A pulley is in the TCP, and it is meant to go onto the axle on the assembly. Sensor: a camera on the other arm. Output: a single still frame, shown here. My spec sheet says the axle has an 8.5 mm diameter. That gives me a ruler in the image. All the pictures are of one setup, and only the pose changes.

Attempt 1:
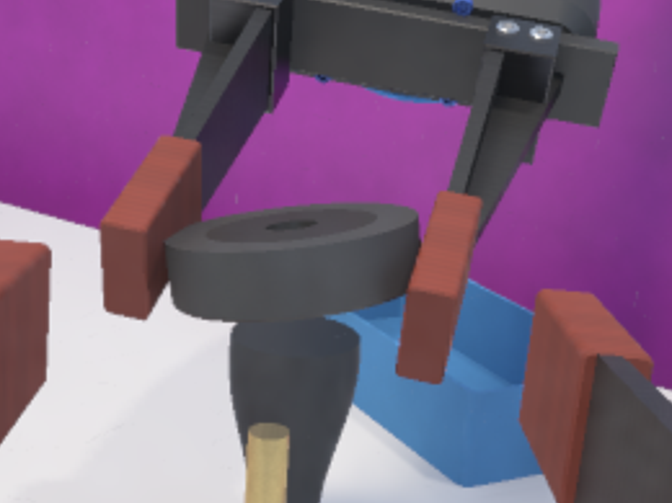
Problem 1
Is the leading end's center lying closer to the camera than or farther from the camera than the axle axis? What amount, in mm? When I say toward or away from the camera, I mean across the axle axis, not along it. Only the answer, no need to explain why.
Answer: 1.8 mm farther

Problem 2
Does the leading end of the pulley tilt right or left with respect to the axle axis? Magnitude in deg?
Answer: 10° right

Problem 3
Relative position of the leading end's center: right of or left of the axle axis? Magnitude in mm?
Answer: 4.1 mm right

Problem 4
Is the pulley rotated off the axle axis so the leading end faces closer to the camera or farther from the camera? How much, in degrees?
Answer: 5° closer

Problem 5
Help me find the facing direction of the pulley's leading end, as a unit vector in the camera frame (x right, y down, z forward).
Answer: [0.10, 0.97, 0.23]

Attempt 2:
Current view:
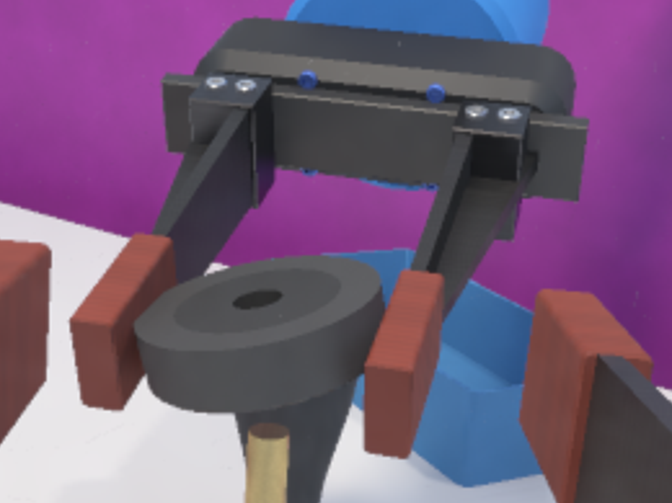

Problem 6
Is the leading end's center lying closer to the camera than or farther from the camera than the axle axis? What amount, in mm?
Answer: 3.0 mm farther

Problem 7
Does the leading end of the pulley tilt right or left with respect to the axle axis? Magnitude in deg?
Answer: 14° right

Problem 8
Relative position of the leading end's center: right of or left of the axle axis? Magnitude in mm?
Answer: 0.7 mm left

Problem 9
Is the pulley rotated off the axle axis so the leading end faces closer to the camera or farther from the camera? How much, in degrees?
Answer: 2° farther

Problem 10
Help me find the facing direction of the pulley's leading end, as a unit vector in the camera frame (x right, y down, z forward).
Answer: [0.16, 0.92, 0.35]

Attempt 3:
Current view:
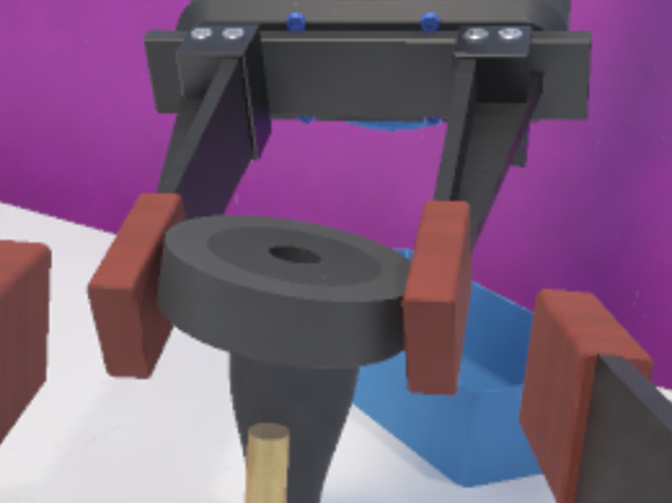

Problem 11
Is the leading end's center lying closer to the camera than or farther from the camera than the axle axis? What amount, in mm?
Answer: 3.0 mm closer

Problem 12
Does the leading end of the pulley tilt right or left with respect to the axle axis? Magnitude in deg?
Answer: 6° left

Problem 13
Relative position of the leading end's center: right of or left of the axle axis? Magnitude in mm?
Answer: 1.6 mm right

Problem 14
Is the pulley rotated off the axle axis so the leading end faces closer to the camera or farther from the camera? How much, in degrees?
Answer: 1° farther

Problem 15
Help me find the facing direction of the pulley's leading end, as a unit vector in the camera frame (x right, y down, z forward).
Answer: [-0.17, 0.93, 0.32]

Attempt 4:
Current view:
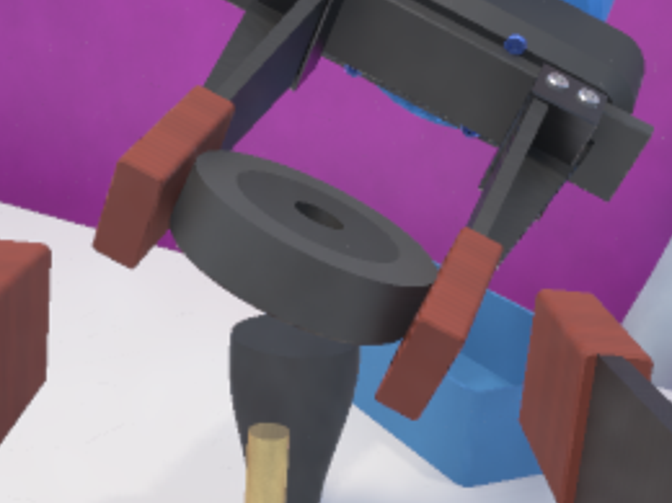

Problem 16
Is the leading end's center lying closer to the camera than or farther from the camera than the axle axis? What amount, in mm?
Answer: 6.3 mm closer

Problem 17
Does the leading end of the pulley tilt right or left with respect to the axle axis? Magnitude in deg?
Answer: 22° left

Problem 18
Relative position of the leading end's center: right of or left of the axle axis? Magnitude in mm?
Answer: 2.0 mm right

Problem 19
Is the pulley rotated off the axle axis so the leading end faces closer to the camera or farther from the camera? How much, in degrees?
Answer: 4° farther

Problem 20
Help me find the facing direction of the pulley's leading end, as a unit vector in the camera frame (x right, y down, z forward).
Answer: [-0.44, 0.84, 0.32]

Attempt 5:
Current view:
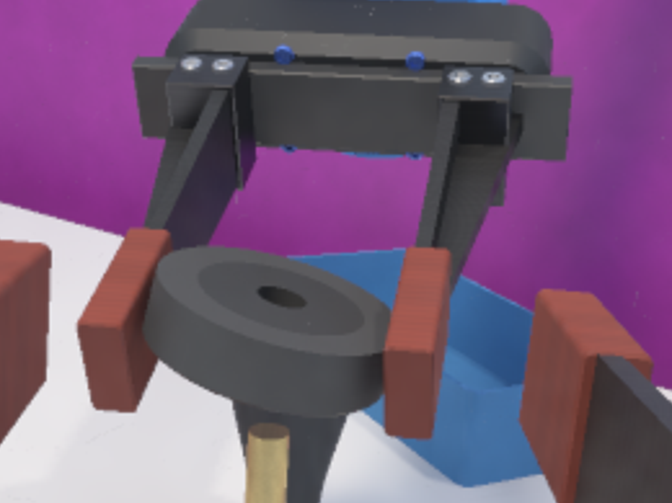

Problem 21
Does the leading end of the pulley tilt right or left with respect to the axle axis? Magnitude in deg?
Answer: 12° left

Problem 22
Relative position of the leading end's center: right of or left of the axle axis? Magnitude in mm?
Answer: 1.8 mm left

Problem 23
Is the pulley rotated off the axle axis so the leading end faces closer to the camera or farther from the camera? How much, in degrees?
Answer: 3° farther

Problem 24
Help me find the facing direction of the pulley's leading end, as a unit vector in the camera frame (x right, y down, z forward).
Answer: [-0.28, 0.90, 0.33]

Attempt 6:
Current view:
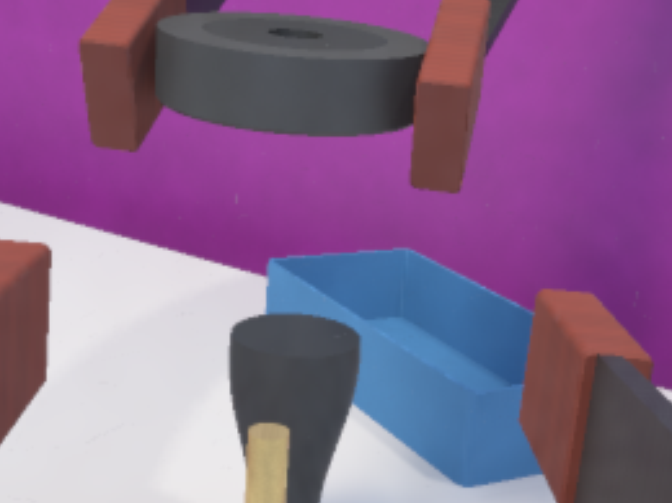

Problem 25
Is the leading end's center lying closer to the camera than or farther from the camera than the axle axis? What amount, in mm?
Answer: 1.6 mm closer

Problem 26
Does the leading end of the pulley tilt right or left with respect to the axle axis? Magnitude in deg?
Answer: 0°

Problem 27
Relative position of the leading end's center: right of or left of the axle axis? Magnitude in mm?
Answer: 0.2 mm right

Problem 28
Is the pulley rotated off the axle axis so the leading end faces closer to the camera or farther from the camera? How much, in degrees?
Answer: 3° farther

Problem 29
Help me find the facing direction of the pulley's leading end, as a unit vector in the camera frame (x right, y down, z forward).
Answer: [-0.09, 0.93, 0.36]

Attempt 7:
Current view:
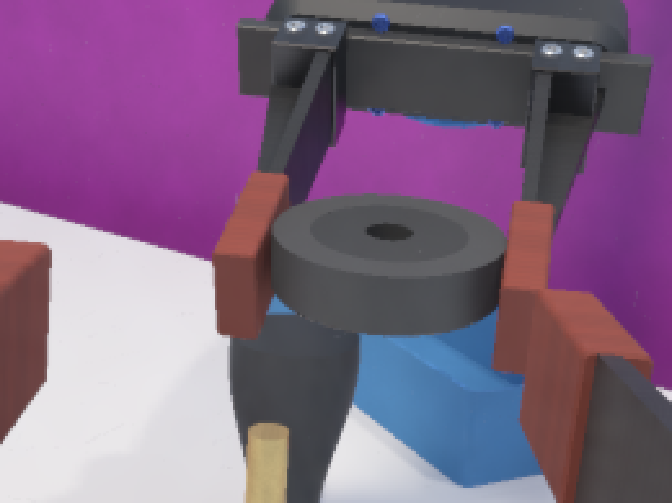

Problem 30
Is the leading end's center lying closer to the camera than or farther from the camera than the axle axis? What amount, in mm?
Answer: 23.8 mm farther

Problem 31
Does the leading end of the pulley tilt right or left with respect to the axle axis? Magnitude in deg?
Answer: 1° right

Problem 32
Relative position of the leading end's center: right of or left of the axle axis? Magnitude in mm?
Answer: 22.1 mm right

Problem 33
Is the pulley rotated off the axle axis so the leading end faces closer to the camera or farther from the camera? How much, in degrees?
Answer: 6° farther

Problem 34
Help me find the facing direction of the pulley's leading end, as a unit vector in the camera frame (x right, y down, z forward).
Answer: [-0.05, 0.91, 0.40]
